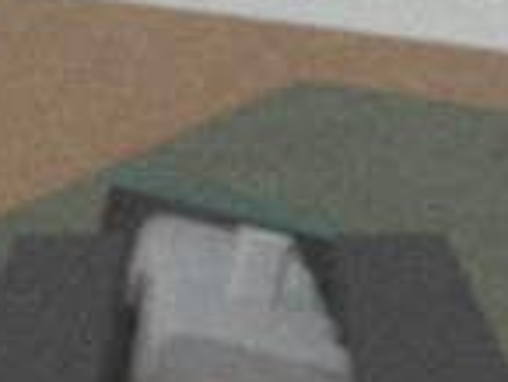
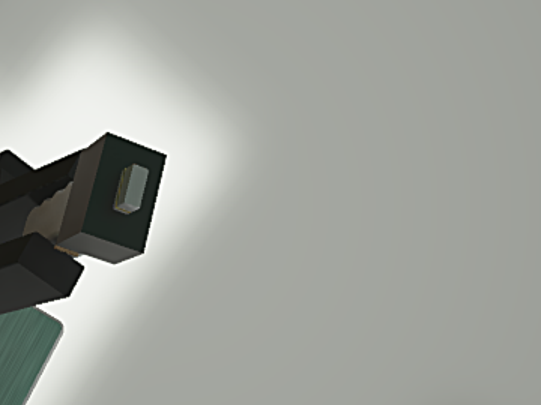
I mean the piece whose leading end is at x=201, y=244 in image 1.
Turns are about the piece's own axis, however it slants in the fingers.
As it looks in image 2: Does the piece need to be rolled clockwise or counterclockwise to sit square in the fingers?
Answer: clockwise
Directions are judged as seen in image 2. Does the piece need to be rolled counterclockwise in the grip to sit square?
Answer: no
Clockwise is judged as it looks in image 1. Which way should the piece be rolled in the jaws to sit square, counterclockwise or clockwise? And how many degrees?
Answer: counterclockwise, 14.7°
